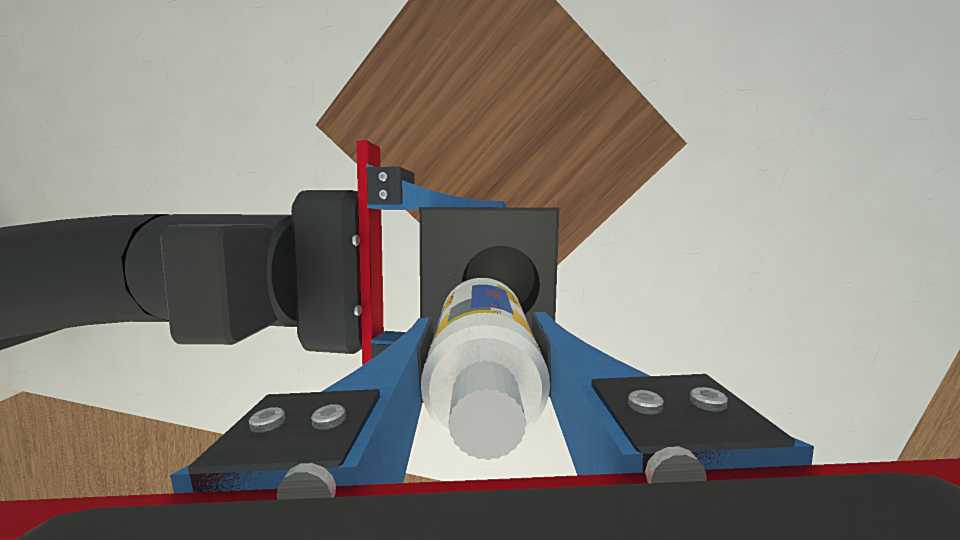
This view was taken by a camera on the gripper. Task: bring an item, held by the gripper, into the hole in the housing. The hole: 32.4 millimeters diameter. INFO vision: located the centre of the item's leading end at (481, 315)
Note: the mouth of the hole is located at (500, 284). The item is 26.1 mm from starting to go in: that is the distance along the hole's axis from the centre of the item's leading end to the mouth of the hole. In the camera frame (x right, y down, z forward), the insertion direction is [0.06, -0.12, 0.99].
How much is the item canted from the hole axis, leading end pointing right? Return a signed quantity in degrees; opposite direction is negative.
-3.4
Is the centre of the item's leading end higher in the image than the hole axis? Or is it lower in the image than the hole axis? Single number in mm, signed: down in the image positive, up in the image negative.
7.0
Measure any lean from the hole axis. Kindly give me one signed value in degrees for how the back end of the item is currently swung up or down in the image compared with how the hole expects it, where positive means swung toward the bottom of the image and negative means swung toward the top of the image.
+3.9°
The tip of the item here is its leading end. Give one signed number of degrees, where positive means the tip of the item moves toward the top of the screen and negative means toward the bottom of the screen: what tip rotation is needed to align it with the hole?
-3.9
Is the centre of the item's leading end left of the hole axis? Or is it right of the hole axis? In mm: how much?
left, 6.6 mm
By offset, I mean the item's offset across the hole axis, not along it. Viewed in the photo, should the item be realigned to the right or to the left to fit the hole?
Right
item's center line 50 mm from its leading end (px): (485, 381)
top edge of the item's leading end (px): (481, 282)
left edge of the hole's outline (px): (461, 284)
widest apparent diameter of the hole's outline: 78 px
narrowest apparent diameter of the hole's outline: 76 px
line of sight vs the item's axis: 16.8 deg
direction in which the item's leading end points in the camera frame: [0.00, -0.18, 0.98]
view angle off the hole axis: 8.3 deg
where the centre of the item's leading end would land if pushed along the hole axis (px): (484, 301)
